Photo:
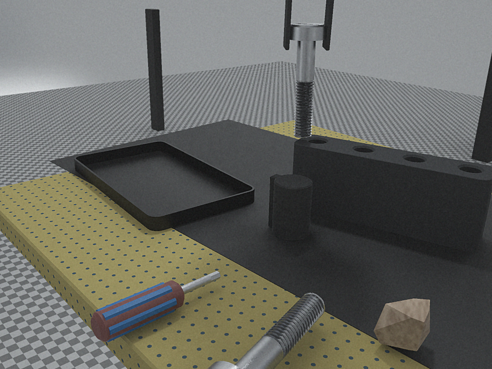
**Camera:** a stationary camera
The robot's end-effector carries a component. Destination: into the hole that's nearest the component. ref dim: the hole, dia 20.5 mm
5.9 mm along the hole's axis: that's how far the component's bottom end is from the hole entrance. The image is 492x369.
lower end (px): [302, 136]
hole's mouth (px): [317, 140]
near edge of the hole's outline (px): [317, 143]
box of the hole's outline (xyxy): [308, 137, 326, 143]
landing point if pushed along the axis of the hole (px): [302, 141]
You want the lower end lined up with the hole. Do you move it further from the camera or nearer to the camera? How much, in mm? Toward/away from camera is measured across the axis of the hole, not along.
Can't tell exactly from this view: somewhere between 7 mm nearer and 10 mm further. I'd look again from closer, or from another side.
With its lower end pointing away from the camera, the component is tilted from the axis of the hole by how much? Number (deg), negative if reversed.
-1
